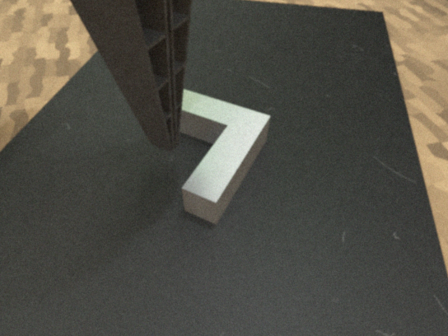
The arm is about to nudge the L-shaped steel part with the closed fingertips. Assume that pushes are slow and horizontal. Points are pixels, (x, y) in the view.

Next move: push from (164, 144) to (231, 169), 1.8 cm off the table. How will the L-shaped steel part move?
It slides, and turns counterclockwise by about 25° (seen from above).
